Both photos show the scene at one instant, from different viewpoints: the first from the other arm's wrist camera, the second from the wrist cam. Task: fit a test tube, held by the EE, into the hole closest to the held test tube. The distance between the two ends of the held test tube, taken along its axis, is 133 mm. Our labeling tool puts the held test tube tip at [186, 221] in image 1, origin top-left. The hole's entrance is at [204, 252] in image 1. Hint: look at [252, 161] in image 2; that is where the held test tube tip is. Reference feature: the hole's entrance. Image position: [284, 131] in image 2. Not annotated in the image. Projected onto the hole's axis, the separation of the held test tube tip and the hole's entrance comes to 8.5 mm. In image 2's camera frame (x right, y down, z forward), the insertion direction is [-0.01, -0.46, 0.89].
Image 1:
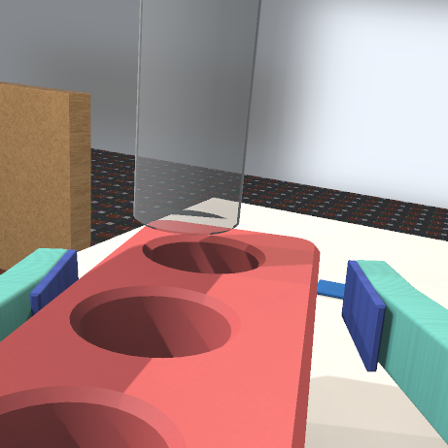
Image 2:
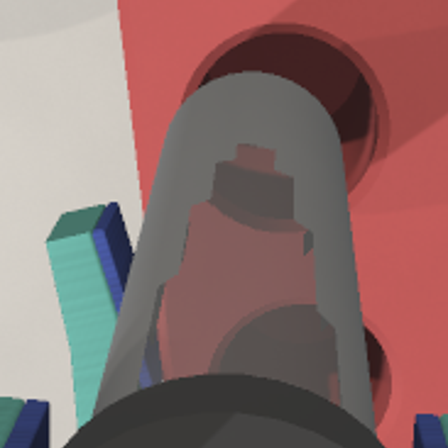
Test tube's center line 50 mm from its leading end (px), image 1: [200, 11]
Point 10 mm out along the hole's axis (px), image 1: [207, 216]
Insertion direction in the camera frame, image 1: [-0.10, 0.92, 0.37]
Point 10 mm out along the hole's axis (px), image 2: [284, 147]
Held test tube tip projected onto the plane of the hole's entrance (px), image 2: [253, 146]
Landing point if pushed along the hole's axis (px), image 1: [184, 251]

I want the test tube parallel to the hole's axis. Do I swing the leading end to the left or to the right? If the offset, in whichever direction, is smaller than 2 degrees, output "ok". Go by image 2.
ok

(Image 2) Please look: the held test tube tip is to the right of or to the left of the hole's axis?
Left

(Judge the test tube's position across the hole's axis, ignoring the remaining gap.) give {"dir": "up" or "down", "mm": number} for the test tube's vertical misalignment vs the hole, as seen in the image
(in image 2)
{"dir": "down", "mm": 2.5}

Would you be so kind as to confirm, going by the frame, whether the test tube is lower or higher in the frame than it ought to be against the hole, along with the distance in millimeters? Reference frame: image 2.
Lower, 2.5 mm

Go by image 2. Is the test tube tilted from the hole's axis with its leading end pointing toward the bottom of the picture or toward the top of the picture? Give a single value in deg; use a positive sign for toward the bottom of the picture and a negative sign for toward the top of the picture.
0

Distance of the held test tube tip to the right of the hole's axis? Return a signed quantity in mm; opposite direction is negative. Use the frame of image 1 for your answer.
-5.4

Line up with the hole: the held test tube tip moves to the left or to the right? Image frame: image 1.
Right
